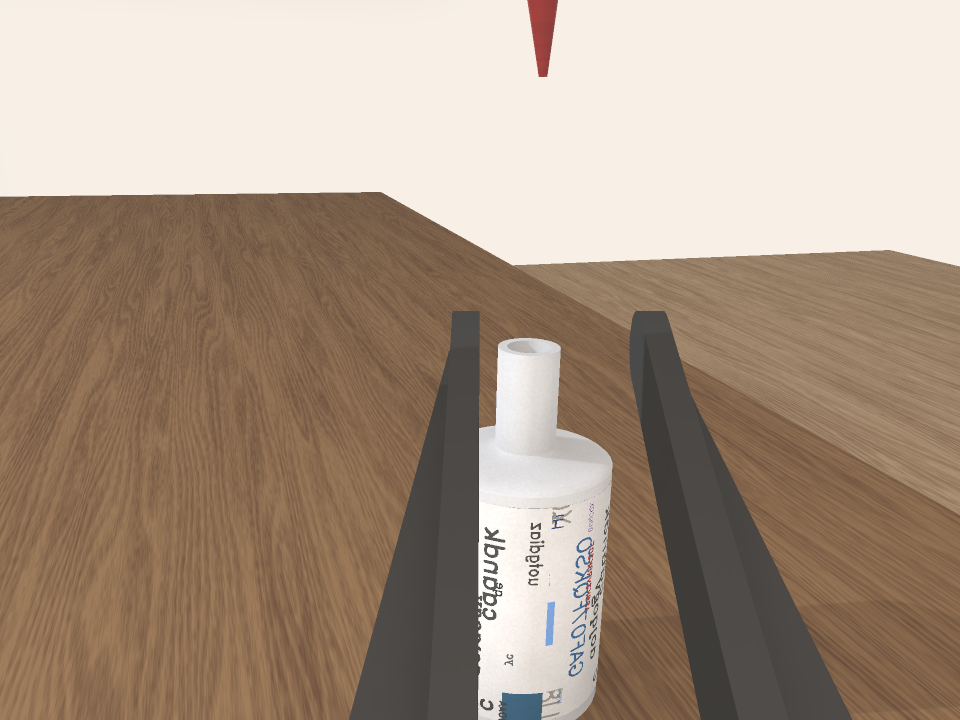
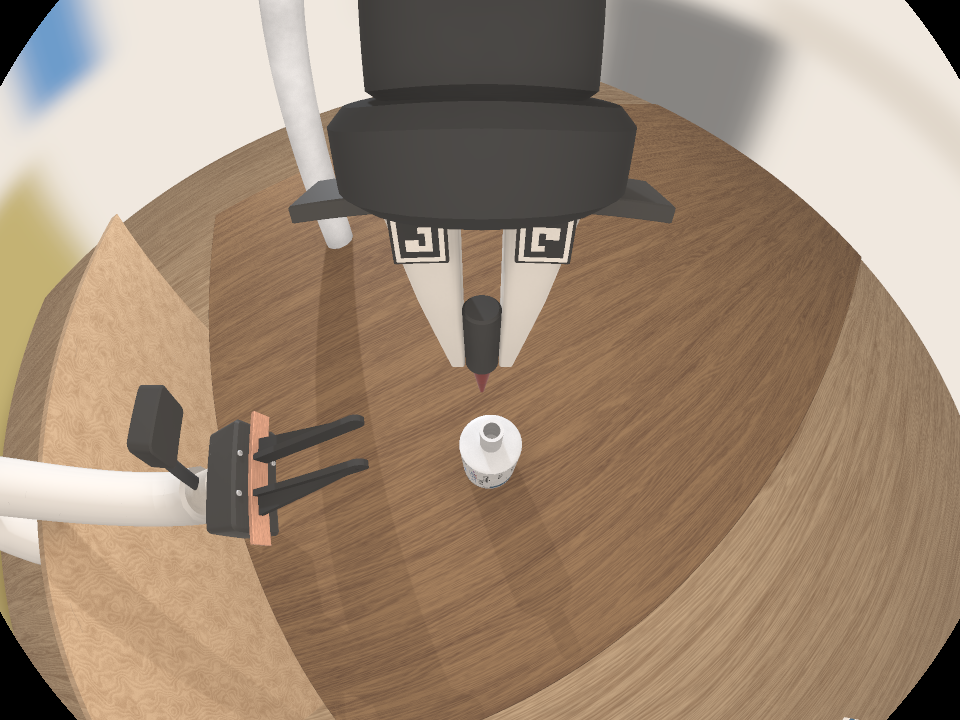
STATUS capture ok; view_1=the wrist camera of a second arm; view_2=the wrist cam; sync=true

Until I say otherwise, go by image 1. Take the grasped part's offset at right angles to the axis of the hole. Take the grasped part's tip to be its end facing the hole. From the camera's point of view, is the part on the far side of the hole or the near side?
The near side

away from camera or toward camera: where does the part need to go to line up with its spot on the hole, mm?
away from camera, 7.1 mm

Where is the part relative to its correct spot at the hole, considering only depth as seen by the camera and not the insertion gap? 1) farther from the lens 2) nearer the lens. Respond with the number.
2

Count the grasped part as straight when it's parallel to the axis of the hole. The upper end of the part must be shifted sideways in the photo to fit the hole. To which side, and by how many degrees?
Right, 3°

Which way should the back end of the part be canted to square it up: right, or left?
It should be canted right.

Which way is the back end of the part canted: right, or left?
It's canted left.
